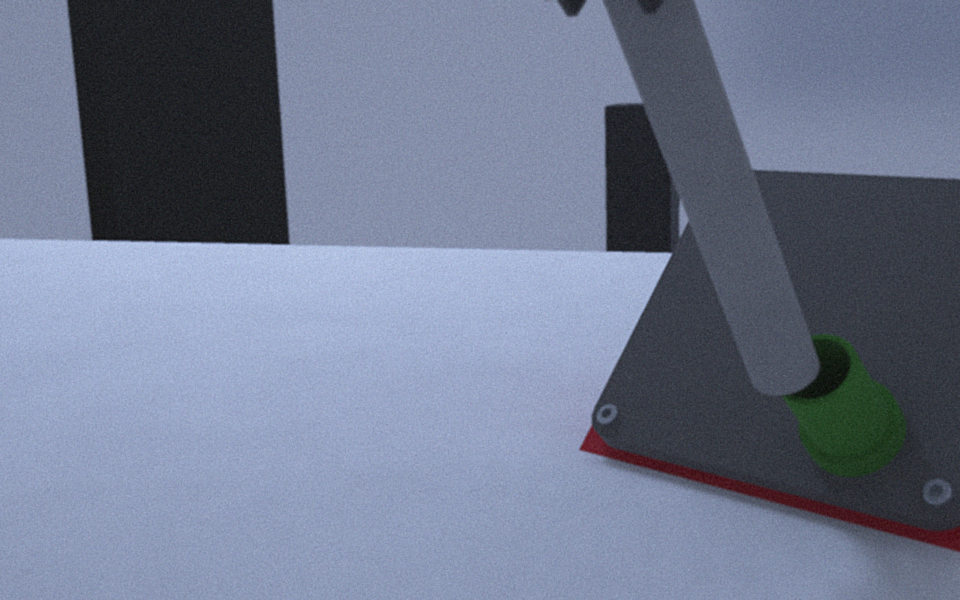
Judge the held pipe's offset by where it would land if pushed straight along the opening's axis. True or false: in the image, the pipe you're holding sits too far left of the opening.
True

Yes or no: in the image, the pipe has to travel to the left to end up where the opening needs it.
No

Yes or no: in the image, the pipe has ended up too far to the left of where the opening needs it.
Yes

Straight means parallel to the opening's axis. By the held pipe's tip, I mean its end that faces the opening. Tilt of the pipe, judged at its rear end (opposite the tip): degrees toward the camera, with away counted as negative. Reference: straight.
-11°

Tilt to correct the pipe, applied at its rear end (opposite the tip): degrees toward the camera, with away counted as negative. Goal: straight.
11°

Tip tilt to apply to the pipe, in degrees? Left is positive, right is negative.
-10°

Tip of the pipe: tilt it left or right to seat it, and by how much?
Right by 10°

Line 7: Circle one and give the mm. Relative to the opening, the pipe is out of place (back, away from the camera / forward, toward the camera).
Back, away from the camera, 1.6 mm

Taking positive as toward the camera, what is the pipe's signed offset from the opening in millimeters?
-1.6 mm

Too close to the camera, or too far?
Too far.
